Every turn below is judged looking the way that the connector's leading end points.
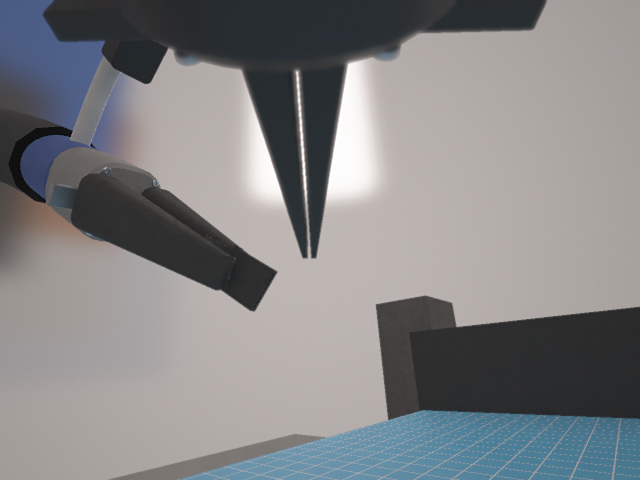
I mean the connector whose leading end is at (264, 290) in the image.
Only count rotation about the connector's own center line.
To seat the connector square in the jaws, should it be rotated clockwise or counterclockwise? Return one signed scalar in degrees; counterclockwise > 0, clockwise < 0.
-15
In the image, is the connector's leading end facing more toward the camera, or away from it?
Toward
